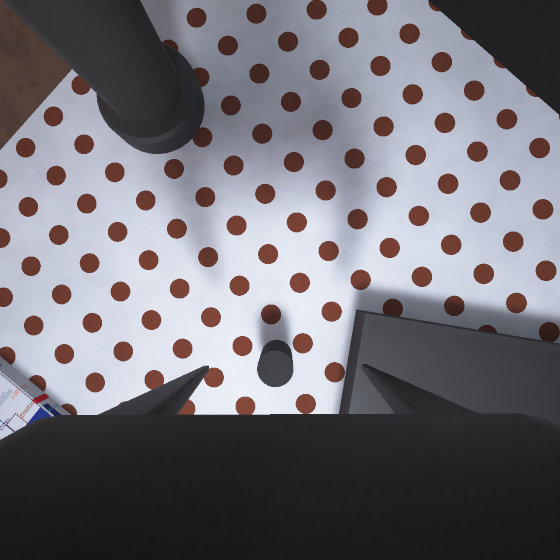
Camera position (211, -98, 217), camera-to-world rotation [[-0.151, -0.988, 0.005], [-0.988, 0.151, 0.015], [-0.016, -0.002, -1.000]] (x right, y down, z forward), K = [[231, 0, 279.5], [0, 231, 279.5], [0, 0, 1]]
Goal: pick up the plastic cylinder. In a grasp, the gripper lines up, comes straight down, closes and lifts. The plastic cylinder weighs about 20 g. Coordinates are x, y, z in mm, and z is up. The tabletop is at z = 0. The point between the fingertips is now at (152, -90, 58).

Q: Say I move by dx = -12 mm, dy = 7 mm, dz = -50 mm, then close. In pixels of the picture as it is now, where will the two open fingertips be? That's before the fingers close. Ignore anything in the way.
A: (220, 360) and (336, 360)

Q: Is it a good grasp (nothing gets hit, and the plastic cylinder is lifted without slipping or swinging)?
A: Yes.

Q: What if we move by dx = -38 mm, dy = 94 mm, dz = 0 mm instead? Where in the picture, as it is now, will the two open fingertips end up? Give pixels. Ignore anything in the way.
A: (84, 440) and (234, 440)
